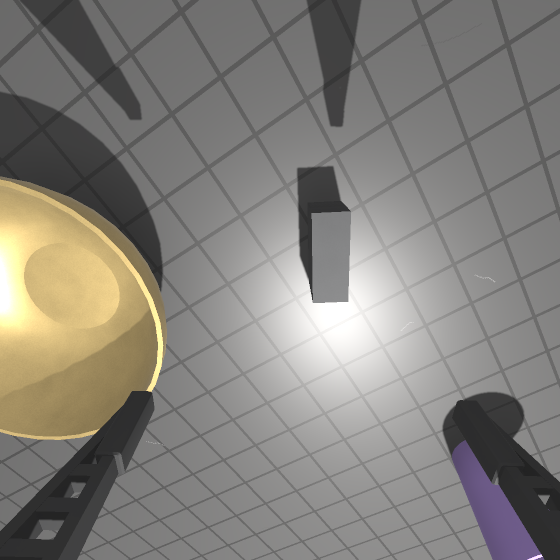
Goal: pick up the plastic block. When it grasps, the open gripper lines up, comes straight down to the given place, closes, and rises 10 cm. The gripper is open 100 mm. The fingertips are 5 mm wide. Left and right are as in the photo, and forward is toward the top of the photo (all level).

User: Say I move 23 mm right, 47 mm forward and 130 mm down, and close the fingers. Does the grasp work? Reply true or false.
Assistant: false

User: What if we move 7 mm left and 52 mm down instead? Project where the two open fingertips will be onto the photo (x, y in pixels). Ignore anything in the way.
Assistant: (178, 321) and (386, 327)

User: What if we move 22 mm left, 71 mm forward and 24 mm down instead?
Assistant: (79, 169) and (395, 180)

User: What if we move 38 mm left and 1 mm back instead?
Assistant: (40, 403) and (338, 411)

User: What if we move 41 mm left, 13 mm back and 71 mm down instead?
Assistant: (128, 324) and (311, 330)

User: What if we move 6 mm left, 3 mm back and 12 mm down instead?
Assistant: (151, 382) and (420, 390)

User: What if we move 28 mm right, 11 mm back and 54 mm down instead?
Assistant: (252, 339) and (453, 345)

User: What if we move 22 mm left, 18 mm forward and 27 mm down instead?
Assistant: (115, 313) and (373, 321)

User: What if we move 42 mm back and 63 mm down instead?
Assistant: (205, 378) and (384, 384)
